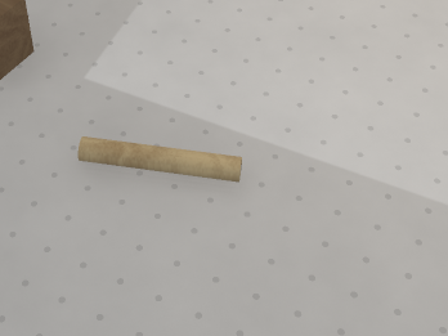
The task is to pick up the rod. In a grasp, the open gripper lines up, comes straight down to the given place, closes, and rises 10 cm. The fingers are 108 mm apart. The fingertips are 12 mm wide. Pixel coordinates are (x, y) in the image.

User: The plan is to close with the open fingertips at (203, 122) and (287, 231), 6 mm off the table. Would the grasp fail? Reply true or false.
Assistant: true
